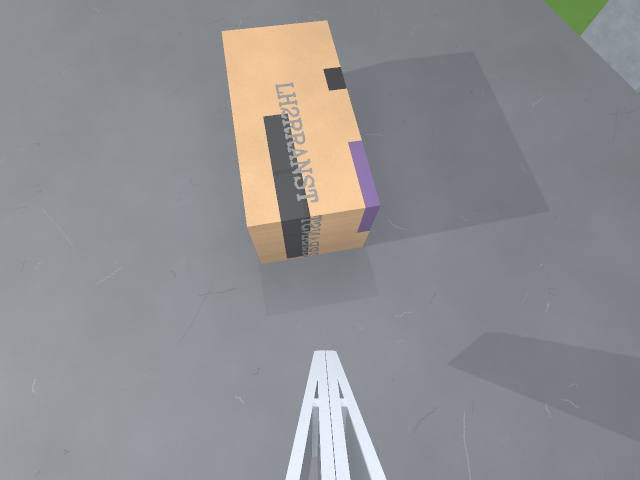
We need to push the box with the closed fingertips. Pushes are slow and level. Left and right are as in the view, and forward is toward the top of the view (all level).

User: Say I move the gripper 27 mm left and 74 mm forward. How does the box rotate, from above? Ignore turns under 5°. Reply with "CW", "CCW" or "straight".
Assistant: CW
